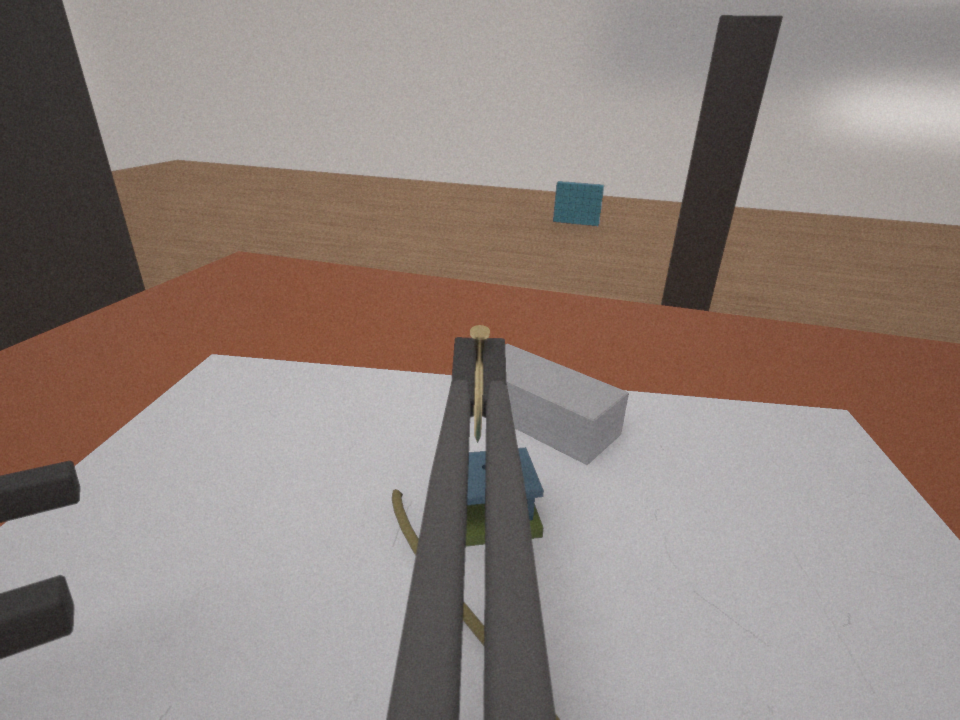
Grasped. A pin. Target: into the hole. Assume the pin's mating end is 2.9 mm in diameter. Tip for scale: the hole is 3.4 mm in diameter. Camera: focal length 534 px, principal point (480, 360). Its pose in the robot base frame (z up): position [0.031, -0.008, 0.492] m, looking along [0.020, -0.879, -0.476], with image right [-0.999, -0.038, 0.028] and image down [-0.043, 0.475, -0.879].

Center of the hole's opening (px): (485, 466)
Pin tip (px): (477, 442)
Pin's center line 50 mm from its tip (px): (479, 342)
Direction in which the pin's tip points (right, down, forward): [-0.02, 0.76, 0.65]
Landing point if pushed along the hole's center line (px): (476, 467)
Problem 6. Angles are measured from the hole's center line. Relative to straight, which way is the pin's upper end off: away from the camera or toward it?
Its upper end is off toward the camera.
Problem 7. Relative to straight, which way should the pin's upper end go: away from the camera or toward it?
Its upper end should go away from the camera.
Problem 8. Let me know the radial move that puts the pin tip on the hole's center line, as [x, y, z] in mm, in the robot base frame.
[-3.7, -0.9, 0.0]
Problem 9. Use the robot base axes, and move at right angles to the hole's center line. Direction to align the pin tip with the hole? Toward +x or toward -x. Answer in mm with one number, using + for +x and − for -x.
-3.7
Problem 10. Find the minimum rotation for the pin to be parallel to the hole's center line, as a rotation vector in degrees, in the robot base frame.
[12, 0, 0]
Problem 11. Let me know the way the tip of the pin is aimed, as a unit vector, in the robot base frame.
[0.00, -0.21, -0.98]
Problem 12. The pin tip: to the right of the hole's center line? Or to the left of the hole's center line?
Left
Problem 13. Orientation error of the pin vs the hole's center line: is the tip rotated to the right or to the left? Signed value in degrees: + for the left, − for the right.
-0.3
